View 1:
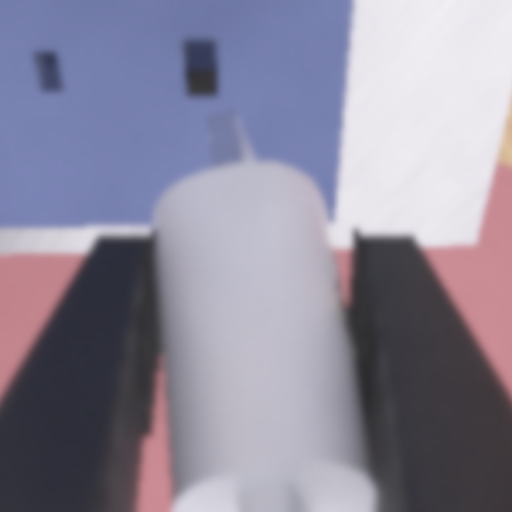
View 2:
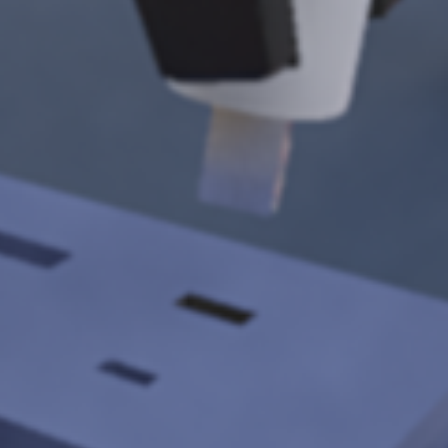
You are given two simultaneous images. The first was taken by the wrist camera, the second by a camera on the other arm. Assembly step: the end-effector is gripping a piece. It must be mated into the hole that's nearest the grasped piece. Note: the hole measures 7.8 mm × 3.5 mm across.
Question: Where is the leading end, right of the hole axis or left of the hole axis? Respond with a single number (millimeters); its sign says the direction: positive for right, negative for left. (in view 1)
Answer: +3.0
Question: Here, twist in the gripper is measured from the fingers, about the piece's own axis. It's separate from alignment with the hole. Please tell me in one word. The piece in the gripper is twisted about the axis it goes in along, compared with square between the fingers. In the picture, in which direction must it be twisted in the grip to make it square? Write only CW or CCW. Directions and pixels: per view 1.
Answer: CW
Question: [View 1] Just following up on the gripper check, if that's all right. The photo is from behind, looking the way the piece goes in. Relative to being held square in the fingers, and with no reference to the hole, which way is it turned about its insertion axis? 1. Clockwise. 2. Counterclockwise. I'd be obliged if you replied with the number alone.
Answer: 2
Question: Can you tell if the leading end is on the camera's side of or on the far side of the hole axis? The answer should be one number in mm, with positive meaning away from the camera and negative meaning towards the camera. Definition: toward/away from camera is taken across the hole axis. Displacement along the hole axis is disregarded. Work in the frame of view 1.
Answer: -0.2
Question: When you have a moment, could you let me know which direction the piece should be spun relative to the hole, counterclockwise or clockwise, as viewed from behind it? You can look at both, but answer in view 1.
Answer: Clockwise
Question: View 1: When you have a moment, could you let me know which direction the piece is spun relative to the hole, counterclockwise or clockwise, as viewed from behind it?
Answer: Counterclockwise
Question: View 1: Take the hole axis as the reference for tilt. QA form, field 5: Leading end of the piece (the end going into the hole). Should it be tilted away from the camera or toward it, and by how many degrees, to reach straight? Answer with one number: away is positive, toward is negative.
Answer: 3.1°
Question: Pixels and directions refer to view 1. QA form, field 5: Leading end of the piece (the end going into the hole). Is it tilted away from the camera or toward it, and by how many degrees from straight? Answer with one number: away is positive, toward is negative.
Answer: -3.1°
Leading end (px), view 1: (230, 134)
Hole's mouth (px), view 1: (201, 69)
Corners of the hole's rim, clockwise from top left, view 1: (182, 39), (216, 38), (218, 97), (186, 97)
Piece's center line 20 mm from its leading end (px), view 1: (251, 300)
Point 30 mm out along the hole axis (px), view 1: (199, 295)
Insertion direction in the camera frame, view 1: [-0.02, -0.79, 0.61]
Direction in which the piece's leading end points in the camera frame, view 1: [-0.10, -0.82, 0.56]
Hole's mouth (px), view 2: (214, 309)
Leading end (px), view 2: (237, 203)
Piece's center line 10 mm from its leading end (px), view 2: (255, 102)
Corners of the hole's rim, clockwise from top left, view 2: (170, 304), (188, 292), (258, 313), (241, 326)
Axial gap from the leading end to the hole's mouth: 10.0 mm
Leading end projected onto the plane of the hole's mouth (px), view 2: (228, 298)
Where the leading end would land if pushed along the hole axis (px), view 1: (229, 67)
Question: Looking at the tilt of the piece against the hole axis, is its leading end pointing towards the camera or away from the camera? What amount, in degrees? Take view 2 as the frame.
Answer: 2.6 degrees towards
